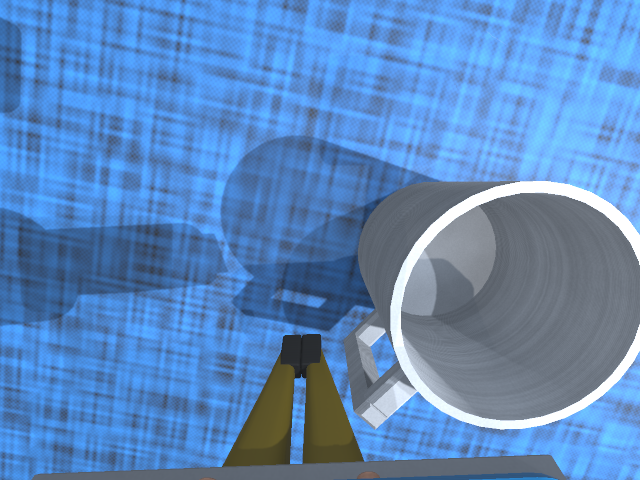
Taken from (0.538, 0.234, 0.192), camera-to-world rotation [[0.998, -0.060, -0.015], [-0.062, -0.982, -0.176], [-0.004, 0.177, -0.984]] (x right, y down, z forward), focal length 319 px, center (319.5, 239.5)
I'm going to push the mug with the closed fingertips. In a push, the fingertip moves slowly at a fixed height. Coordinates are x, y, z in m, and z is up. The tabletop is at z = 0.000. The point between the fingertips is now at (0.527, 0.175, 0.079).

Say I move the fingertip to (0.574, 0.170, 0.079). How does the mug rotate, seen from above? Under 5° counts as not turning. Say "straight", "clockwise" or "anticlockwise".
anticlockwise

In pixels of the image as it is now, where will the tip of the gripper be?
(425, 345)

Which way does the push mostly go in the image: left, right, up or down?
right

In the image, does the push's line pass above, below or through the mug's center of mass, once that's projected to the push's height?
Below it

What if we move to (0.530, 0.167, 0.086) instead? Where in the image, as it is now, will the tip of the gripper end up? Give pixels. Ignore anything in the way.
(309, 370)

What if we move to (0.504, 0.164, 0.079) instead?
(243, 369)

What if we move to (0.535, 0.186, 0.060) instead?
(321, 294)

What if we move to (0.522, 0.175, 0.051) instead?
(293, 311)

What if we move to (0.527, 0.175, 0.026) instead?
(308, 293)

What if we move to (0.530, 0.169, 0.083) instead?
(309, 360)

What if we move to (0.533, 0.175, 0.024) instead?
(318, 291)

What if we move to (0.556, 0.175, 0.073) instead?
(375, 328)
